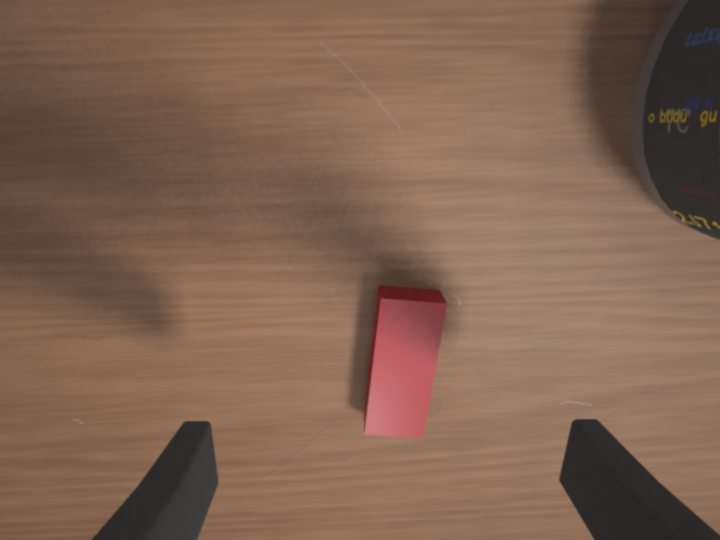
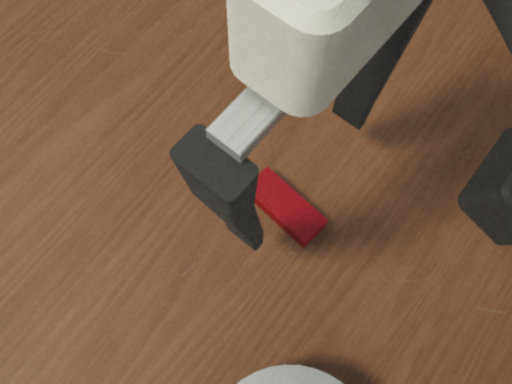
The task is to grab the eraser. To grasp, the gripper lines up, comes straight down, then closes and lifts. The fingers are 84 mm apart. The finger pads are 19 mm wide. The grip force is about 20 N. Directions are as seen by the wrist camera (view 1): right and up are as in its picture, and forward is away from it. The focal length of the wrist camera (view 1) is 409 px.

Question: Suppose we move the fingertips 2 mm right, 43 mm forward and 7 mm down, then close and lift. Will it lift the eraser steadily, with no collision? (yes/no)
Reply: yes

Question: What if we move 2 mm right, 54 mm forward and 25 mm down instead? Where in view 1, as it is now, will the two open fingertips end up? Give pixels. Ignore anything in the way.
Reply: [271, 456] and [497, 454]

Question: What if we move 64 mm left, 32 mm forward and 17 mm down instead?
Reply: [50, 463] and [316, 461]
